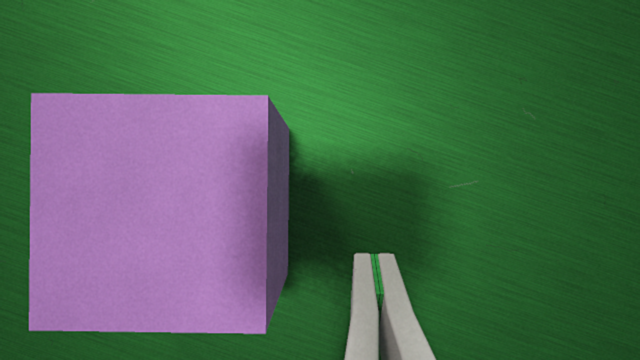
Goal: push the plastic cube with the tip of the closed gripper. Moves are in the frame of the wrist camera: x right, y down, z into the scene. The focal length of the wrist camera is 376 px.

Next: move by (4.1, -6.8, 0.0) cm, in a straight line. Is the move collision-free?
Yes

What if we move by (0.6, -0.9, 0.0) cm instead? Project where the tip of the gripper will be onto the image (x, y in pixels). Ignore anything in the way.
(391, 248)

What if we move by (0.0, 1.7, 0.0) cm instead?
(371, 330)

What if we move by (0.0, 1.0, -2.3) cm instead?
(383, 340)

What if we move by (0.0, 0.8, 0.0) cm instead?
(371, 300)
